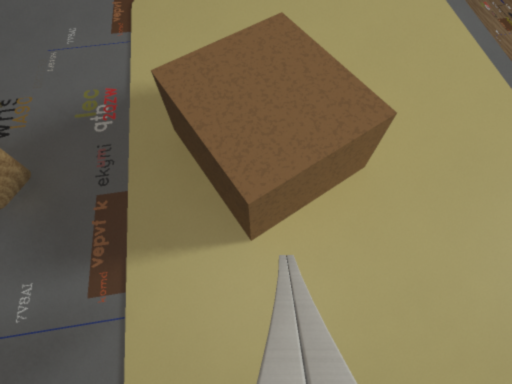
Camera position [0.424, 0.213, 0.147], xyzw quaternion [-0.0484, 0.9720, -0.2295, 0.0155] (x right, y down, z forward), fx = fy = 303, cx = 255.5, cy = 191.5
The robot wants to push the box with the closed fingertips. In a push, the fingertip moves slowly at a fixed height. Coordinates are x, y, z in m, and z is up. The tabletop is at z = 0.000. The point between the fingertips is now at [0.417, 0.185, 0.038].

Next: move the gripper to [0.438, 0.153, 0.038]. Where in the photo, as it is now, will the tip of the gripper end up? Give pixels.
[238, 177]

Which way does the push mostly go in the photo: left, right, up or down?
up

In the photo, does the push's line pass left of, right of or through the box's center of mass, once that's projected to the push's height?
Left of it

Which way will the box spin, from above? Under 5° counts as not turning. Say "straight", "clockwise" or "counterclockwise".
clockwise
